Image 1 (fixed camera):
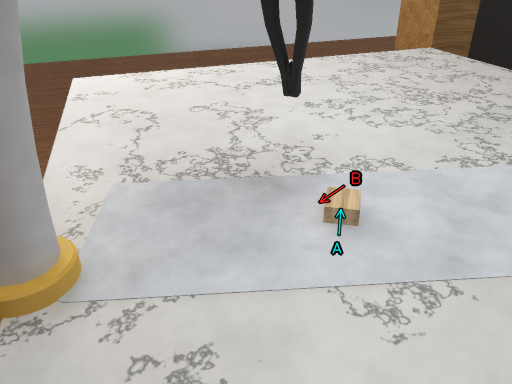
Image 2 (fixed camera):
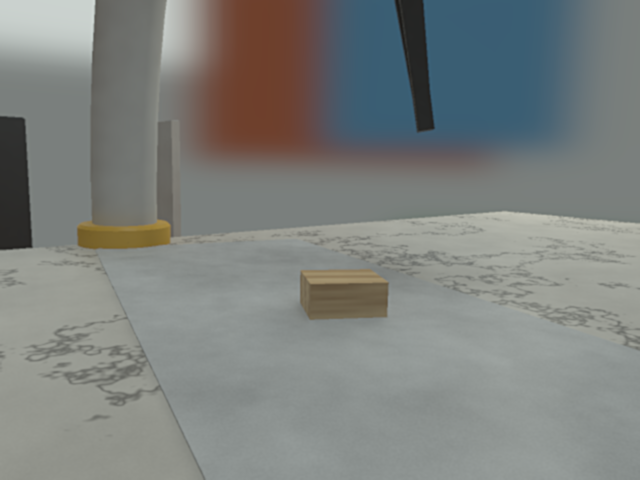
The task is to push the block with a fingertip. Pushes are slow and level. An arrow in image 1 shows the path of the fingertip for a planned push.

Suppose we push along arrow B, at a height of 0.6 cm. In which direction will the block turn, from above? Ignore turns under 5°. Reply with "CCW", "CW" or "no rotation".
CCW
